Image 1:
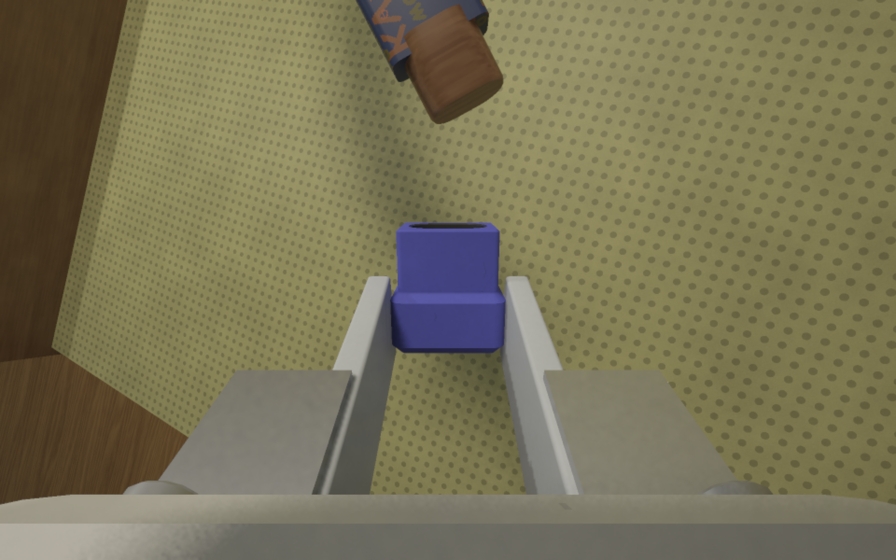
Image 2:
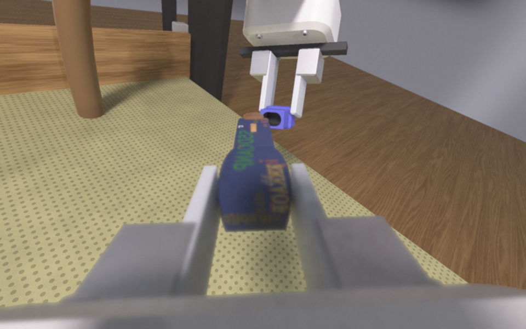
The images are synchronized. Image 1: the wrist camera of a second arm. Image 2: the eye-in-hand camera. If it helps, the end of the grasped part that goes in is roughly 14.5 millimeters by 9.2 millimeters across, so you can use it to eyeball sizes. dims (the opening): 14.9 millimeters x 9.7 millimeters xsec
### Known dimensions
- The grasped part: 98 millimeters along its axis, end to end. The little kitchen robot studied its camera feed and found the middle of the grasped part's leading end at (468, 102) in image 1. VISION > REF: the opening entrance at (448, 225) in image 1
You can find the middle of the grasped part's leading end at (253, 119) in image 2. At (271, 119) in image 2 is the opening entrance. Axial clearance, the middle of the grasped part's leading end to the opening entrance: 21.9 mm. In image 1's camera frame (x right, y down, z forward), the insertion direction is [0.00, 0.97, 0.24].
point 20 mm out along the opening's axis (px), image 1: (448, 115)
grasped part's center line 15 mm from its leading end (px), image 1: (428, 24)
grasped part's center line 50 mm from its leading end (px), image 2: (254, 150)
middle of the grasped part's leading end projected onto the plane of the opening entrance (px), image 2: (267, 116)
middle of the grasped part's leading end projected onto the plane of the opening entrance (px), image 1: (467, 226)
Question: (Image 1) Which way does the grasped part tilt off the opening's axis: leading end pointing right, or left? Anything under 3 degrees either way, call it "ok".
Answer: right
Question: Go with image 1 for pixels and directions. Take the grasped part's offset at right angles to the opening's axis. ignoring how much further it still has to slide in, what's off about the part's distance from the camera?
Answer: it's too close
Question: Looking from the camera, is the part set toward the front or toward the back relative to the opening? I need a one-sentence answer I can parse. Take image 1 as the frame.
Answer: It is set toward the front.
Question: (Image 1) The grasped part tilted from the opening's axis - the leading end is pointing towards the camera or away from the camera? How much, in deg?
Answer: towards, 10 degrees
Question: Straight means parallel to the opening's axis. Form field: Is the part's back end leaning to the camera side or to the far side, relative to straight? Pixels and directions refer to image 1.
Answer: The back end leans 10° to the far side.
